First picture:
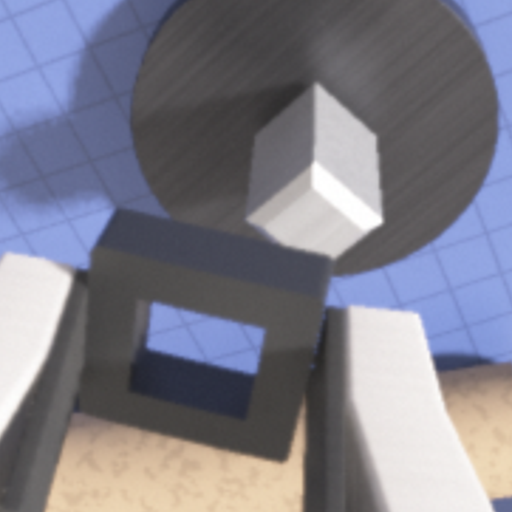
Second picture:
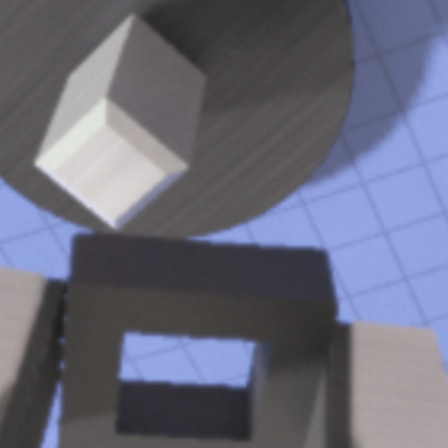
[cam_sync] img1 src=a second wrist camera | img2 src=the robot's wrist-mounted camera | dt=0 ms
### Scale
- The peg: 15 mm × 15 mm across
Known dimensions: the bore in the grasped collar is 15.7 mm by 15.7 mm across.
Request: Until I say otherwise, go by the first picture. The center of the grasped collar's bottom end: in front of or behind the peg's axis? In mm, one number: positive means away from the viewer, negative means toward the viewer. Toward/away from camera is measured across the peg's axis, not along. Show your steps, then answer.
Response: The first picture: leading end at (210, 317), peg at (313, 228)
The second picture: leading end at (188, 334), peg at (109, 173)
Let g be the gap along the axis, d the offset away from the first picture's camera, and s the offset to the right in the first picture
s ≈ -13.5 mm
In the first picture it looks 12.1 mm out along the axis: 0.58 g + 0.81 d + 0.06 s = 12.1
In the second picture it looks 15.5 mm out along the axis: 0.56 g - 0.81 d + 0.19 s = 15.5
Solving: g = 27.2 mm, d = -3.5 mm
=> -3.5
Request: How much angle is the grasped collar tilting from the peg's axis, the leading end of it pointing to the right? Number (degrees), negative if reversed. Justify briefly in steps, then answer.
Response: Leading end at (210, 317)
10 mm back along its center line: (192, 365)
If it were straight, that would be at (202, 369)
The difference has a component of 10.6 px to the left
At about 8.14 px/mm, that's 10.6 / 8.14 = 1.3 mm
Its rear end leans asin(1.3 / 10) = 7° that way, so its leading end points to the right
=> 7
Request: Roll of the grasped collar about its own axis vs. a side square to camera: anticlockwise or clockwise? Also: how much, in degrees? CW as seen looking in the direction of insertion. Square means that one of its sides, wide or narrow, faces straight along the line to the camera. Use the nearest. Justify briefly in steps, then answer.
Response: Across its leading end, its midline runs from (105, 292) to (316, 342)
Square to the camera, that would run from (108, 279) to (312, 354)
So it's rolled about 9° anticlockwise
=> 9° anticlockwise
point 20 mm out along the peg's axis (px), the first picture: (311, 311)
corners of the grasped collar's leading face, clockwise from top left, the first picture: (113, 204), (336, 254), (298, 418), (99, 370)
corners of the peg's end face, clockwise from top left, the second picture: (52, 171), (104, 123), (166, 174), (113, 221)
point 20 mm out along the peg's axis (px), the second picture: (83, 261)
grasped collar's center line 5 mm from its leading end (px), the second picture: (189, 364)
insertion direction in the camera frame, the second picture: [0.07, -0.38, 0.92]
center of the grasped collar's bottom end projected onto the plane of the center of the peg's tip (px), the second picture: (208, 204)
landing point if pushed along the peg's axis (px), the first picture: (227, 202)
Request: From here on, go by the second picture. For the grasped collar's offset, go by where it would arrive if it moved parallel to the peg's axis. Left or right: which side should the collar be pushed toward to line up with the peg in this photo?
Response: left
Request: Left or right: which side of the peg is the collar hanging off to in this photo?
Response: right
